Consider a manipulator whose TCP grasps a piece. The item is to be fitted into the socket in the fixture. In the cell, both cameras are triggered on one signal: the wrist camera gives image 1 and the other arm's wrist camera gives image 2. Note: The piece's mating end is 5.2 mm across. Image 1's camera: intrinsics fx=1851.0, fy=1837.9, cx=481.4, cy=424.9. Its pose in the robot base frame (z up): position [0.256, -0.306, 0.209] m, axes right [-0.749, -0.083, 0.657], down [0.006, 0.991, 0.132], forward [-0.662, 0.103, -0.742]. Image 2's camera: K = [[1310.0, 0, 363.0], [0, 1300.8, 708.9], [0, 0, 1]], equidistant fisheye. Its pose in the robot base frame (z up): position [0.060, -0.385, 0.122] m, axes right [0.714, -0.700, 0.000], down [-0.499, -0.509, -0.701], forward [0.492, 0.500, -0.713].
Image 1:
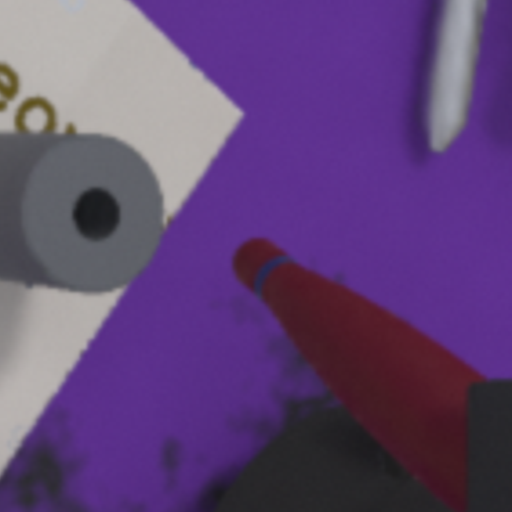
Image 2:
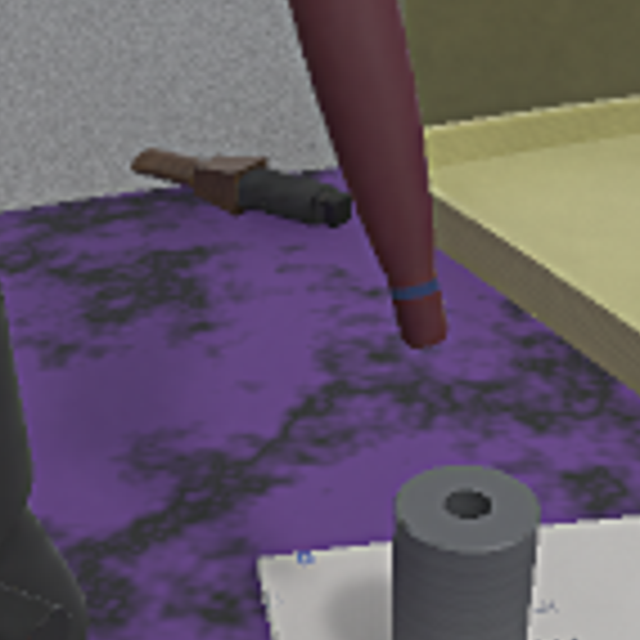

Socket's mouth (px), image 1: (96, 214)
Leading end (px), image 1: (250, 257)
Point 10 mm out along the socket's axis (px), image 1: (145, 218)
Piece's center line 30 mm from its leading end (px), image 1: (412, 395)
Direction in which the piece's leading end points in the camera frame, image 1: [-0.57, -0.48, 0.67]
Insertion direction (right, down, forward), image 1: [-0.66, -0.13, 0.74]
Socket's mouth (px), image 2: (467, 504)
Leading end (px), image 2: (427, 342)
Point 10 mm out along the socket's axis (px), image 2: (472, 434)
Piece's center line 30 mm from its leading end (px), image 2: (360, 70)
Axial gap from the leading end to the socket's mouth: 22.6 mm
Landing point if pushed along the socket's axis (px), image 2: (421, 510)
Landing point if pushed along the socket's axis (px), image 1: (134, 243)

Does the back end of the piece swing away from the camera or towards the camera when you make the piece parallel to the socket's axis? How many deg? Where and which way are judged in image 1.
Away, 1°

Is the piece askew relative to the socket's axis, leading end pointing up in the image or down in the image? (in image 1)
Up

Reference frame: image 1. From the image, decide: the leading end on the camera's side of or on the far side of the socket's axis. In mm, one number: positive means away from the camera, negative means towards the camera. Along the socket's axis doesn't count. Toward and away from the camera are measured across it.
4.9

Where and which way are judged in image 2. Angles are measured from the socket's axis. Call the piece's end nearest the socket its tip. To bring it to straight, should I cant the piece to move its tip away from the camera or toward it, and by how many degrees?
Tip away from the camera, 15°

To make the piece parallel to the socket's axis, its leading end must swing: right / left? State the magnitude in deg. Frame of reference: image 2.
Left, 15°

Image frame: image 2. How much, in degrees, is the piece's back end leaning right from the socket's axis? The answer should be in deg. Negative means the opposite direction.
-15
